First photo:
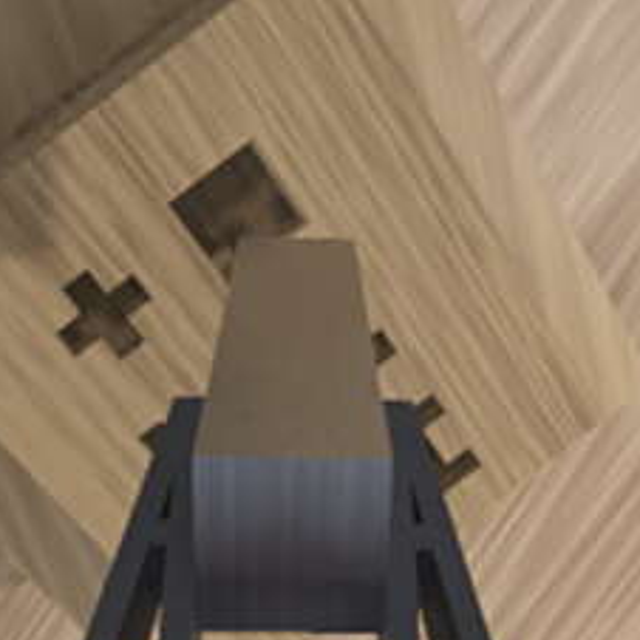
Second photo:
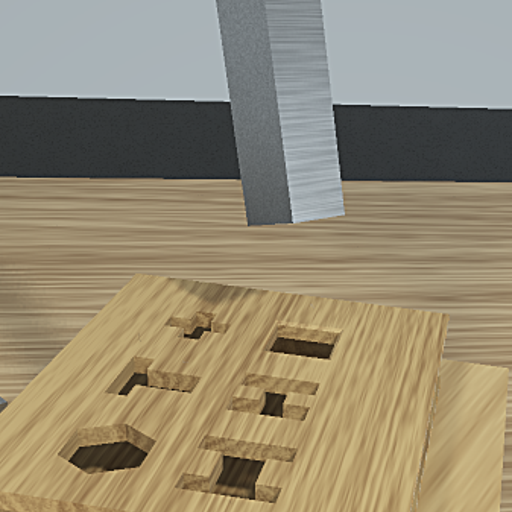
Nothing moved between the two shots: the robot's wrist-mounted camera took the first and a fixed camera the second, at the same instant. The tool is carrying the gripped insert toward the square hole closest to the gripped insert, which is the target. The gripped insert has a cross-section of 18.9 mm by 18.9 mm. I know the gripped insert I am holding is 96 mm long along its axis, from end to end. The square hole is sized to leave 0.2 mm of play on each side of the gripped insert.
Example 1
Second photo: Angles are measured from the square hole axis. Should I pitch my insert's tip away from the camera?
Yes.
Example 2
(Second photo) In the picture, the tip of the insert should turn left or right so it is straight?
left
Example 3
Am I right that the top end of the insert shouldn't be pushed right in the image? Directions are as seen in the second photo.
No
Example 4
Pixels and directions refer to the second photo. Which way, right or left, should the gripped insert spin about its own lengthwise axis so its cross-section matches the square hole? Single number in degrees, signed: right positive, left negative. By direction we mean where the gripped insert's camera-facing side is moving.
35
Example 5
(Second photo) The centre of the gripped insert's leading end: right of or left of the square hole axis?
Left
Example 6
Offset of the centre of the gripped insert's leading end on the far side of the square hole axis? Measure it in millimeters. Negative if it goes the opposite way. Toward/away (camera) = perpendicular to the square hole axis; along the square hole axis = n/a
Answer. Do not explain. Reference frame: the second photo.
-2.3
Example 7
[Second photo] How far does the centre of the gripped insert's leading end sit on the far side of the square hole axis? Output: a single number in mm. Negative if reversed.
-2.3
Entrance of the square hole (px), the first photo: (238, 213)
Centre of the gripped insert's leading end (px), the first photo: (295, 293)
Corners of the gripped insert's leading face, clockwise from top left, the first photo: (239, 236), (354, 238), (350, 348), (239, 346)
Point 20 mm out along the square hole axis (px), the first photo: (268, 242)
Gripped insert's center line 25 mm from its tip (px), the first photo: (295, 336)
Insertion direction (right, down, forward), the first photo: [-0.34, -0.41, 0.85]
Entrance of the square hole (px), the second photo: (302, 339)
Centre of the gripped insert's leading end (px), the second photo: (296, 220)
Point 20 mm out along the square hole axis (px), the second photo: (304, 275)
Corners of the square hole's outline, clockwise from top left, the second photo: (277, 321), (339, 330), (327, 358), (262, 348)
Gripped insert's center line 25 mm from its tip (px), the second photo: (283, 124)
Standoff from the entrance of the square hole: 36.9 mm
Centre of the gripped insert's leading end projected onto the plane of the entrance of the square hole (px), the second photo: (291, 342)
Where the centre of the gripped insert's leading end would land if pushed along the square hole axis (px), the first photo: (236, 232)
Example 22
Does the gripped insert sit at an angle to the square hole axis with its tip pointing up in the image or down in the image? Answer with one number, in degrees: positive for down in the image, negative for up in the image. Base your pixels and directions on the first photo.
5
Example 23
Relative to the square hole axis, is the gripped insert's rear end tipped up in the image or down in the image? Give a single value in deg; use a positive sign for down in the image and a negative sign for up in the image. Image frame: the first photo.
-5
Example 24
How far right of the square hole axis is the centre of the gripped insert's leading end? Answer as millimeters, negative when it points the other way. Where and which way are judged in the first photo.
-0.5
